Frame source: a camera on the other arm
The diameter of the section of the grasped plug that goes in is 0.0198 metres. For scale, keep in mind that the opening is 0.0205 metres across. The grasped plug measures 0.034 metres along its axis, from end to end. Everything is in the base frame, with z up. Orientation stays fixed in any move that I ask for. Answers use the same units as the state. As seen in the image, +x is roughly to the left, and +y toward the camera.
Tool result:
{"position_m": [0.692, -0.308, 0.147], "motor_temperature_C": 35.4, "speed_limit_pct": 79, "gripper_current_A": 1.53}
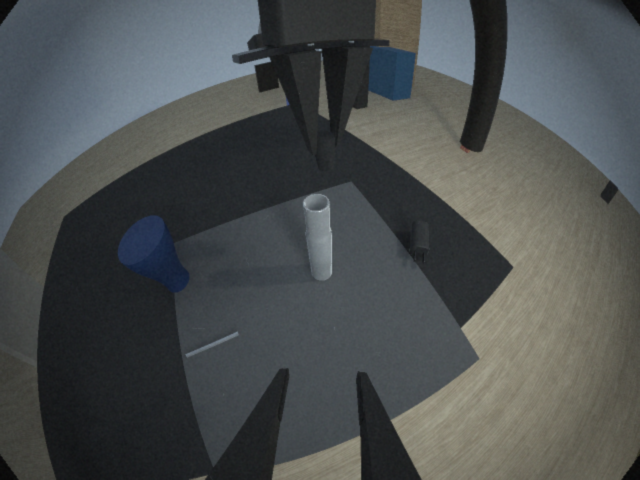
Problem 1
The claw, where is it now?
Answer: [0.692, -0.308, 0.147]
